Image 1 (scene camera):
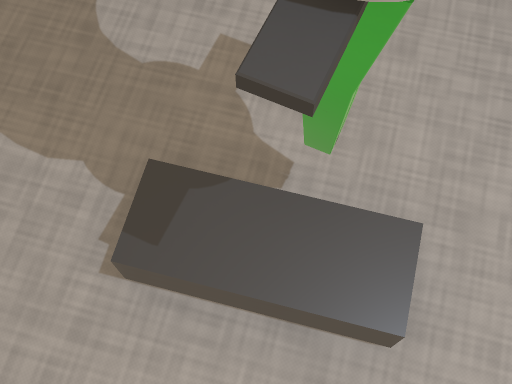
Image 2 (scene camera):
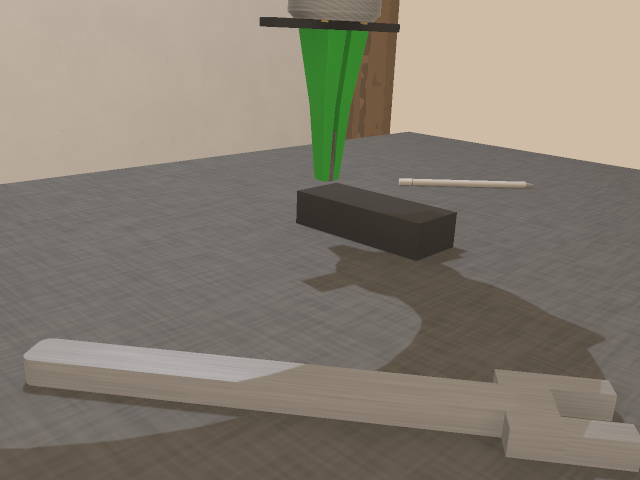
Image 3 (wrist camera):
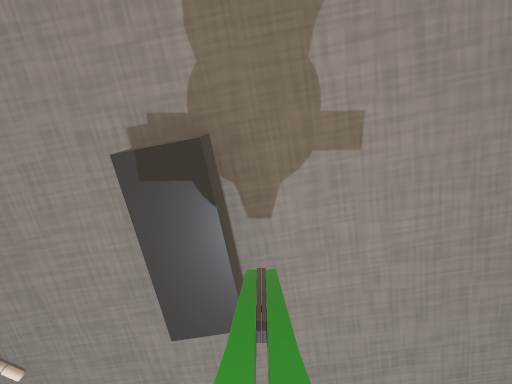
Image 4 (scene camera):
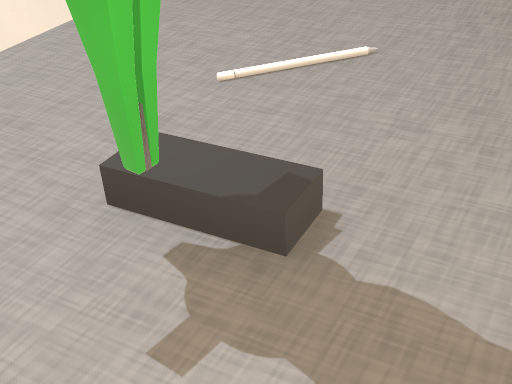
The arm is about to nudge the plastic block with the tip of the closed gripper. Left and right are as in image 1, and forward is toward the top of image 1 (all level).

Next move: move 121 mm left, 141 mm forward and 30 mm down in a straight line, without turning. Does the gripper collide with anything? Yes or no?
No
